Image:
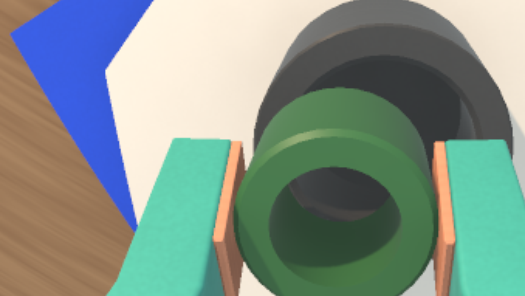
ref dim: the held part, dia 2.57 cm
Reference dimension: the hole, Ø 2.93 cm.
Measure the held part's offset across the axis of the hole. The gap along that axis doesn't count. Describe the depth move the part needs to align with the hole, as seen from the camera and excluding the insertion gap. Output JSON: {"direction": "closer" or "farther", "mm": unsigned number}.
{"direction": "closer", "mm": 1.0}

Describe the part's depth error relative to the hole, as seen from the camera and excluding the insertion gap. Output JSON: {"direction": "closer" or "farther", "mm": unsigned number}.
{"direction": "farther", "mm": 1.0}

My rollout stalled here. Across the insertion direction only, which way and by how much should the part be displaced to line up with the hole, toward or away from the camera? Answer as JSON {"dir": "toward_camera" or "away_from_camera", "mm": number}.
{"dir": "toward_camera", "mm": 1.0}

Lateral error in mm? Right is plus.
-6.4 mm

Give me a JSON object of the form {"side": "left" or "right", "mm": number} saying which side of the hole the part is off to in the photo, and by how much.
{"side": "left", "mm": 6.4}

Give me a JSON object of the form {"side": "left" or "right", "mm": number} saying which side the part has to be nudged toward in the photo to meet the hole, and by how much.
{"side": "right", "mm": 6.4}
